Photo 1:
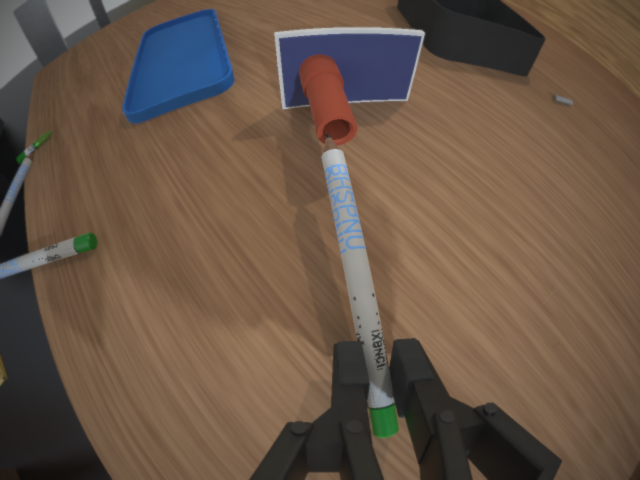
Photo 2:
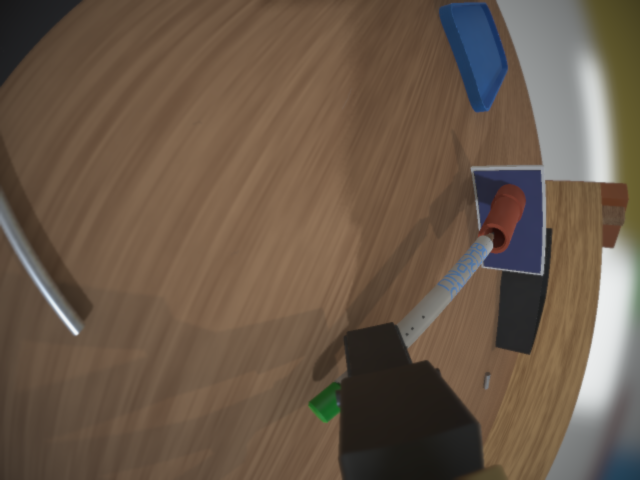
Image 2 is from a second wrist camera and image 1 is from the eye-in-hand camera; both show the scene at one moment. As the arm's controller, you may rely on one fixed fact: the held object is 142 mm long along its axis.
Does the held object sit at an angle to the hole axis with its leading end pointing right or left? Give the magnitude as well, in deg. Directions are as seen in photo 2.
Right, 8°

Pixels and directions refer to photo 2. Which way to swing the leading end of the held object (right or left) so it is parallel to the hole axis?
Left

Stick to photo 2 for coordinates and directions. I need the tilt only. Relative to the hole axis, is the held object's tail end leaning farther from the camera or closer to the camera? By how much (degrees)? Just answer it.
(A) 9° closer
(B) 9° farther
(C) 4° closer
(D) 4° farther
D

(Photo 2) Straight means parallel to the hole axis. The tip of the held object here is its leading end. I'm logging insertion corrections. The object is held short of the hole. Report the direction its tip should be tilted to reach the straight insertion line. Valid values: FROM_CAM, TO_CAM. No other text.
FROM_CAM

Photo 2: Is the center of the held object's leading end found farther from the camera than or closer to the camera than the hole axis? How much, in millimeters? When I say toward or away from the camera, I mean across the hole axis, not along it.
Closer, 5.2 mm
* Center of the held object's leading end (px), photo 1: (327, 134)
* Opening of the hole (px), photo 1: (337, 131)
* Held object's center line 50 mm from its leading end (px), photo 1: (347, 225)
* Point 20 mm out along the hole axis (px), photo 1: (345, 159)
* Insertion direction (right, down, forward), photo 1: [-0.16, -0.89, 0.43]
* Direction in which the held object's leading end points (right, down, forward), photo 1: [-0.17, -0.94, 0.30]
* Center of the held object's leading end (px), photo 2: (493, 233)
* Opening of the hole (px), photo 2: (493, 238)
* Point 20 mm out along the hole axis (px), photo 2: (485, 256)
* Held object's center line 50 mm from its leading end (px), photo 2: (455, 279)
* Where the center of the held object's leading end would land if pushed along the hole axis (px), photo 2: (494, 231)
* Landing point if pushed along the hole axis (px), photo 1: (326, 131)
